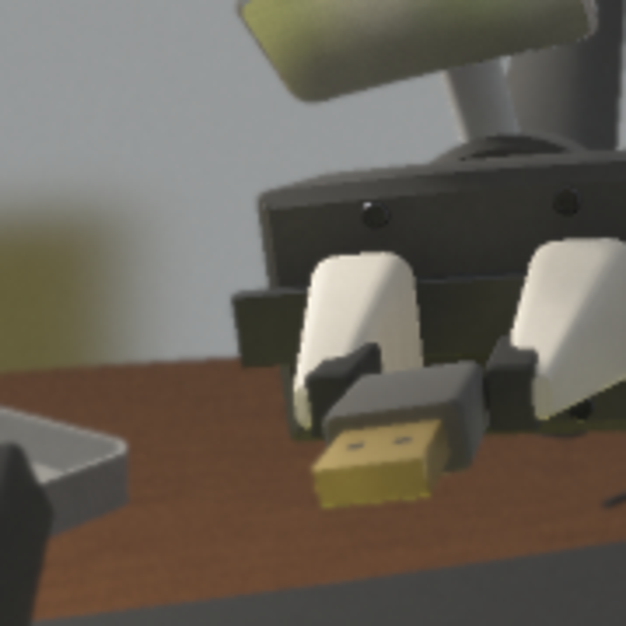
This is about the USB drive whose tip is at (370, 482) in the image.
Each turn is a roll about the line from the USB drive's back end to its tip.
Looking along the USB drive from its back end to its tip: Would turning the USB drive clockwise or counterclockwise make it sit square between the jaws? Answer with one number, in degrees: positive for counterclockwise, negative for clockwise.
5.0
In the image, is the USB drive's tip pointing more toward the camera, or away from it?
Toward
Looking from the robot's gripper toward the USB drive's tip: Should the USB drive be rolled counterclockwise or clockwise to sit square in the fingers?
Counterclockwise
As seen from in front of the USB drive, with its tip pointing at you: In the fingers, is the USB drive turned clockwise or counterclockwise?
Counterclockwise
